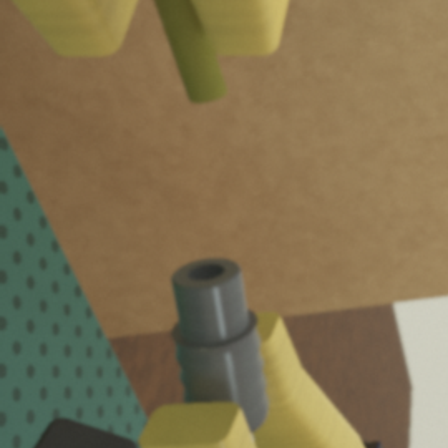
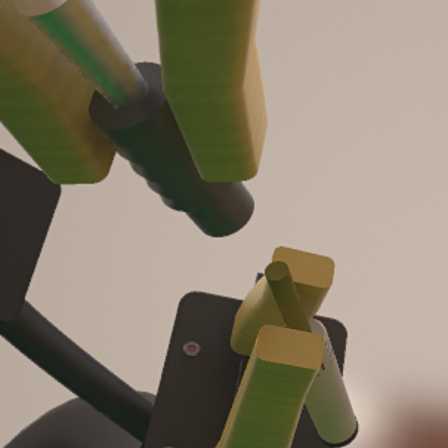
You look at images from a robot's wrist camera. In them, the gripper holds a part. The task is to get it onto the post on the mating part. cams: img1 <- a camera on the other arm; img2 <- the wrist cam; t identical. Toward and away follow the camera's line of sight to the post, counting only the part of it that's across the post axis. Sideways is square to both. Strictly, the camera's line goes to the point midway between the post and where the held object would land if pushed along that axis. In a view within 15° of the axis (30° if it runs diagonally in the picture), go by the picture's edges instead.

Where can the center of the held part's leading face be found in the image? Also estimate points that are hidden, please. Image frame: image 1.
[206, 272]

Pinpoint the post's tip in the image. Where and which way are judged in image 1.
[208, 95]

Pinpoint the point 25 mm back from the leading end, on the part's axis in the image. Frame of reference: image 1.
[227, 399]

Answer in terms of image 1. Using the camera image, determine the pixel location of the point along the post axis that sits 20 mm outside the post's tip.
[248, 213]

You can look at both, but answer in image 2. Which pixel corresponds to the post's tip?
[276, 270]

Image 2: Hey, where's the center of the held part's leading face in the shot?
[226, 212]

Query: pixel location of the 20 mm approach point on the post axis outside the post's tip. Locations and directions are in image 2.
[252, 209]

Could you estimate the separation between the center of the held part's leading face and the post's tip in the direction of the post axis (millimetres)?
30.3 mm

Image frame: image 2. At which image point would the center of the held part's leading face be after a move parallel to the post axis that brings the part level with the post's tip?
[268, 308]

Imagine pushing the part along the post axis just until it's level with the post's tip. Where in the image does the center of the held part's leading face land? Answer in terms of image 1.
[139, 101]

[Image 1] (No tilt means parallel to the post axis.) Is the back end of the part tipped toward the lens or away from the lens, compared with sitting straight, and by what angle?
Toward the lens, 5°

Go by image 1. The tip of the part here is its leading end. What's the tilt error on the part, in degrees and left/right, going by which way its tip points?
10° right

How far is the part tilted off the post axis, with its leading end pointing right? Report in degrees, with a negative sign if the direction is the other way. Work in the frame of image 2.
11

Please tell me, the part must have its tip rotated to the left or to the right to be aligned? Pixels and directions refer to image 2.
To the left.
